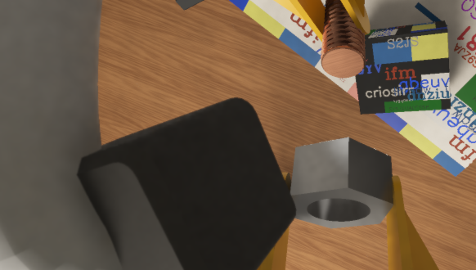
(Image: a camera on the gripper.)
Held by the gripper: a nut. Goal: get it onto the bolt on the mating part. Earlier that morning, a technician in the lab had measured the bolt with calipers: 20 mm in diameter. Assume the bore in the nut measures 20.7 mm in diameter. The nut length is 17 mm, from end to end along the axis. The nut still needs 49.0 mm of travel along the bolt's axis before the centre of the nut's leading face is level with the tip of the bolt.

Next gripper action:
It's lined up and straight, so push it straight on.
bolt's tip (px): (342, 64)
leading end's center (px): (339, 164)
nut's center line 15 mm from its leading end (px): (338, 204)
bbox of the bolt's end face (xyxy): [322, 48, 363, 78]
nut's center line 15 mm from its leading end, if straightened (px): (338, 204)
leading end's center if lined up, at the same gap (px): (340, 164)
